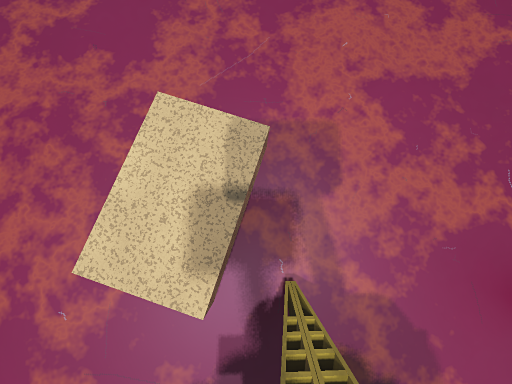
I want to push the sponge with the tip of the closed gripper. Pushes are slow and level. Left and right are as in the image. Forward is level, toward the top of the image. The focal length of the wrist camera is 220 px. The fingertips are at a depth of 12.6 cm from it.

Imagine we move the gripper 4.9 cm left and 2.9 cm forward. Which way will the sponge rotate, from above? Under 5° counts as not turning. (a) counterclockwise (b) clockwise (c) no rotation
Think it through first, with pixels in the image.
The push goes from [289, 289] to [206, 237].
In the image, it goes mostly left.
The center of mass is at [186, 198].
The push's line passes below the center of mass.
Pushing left, below the center of mass, turns it clockwise.
Answer: b
